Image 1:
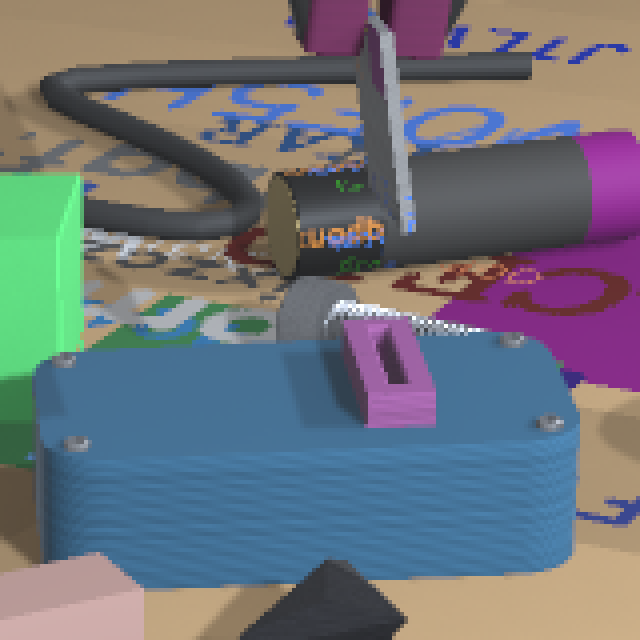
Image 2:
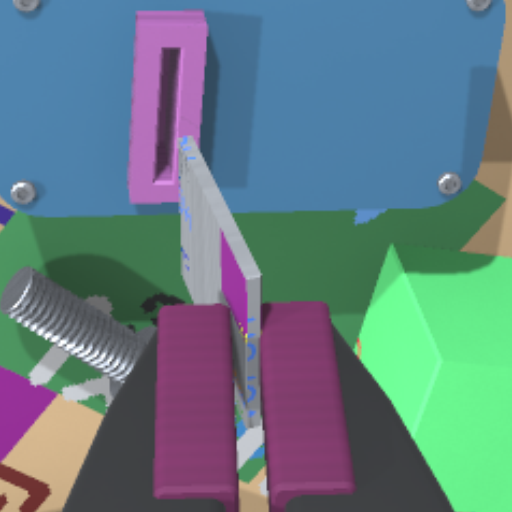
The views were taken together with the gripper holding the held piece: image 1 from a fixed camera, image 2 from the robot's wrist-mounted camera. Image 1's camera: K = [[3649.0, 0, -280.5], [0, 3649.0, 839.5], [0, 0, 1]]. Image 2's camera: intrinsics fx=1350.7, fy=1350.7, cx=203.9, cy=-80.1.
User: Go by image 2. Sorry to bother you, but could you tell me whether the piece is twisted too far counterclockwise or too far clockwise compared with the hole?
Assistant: Counterclockwise

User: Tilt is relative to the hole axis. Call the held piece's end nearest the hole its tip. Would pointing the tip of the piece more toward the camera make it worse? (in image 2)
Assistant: Yes

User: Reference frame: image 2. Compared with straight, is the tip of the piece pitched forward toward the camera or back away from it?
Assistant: The tip is pitched forward toward the camera.

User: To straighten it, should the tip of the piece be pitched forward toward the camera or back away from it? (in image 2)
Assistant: The tip should be pitched back away from the camera.

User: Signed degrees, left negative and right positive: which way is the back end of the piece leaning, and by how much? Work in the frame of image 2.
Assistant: +8°

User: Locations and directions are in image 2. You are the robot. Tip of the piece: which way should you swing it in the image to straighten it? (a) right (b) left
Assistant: a
